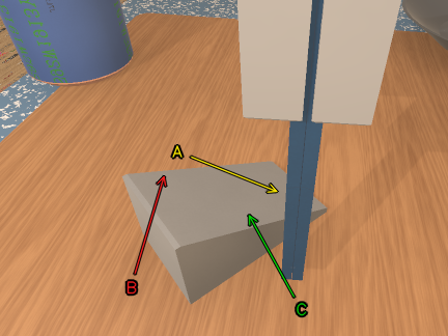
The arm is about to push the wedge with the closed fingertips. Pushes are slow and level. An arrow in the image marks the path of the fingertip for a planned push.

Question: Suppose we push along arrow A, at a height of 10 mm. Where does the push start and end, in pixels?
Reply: From [191, 156] to [276, 191]

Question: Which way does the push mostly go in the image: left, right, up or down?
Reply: right

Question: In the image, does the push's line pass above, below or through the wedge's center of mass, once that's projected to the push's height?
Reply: Above it

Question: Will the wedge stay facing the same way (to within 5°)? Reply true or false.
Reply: false
